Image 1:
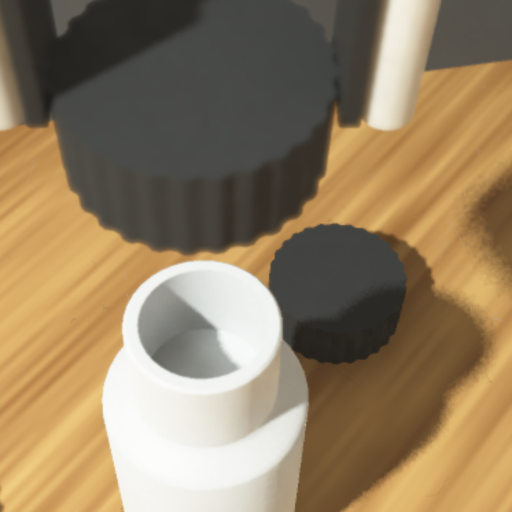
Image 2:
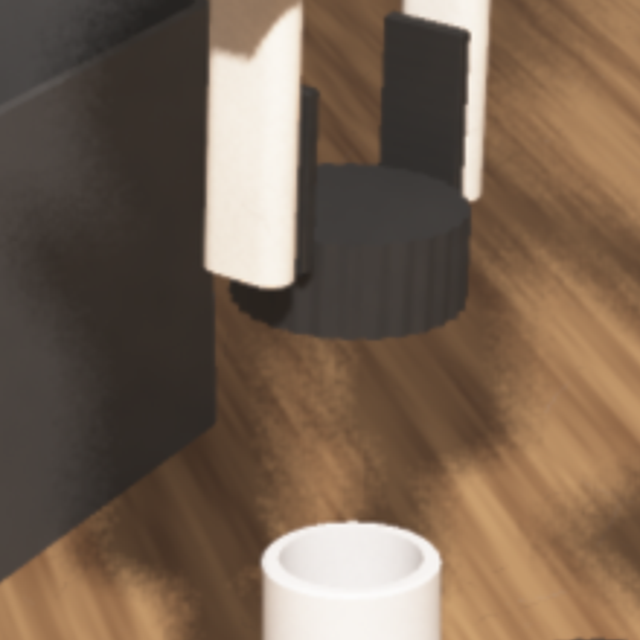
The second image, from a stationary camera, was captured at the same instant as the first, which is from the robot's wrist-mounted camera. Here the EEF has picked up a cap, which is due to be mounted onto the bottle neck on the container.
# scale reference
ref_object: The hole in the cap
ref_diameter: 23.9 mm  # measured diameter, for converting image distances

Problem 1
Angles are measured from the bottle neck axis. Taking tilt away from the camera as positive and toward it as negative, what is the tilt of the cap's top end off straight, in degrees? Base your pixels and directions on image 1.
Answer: -3°

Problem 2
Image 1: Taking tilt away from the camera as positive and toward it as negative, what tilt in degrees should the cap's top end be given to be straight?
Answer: +3°
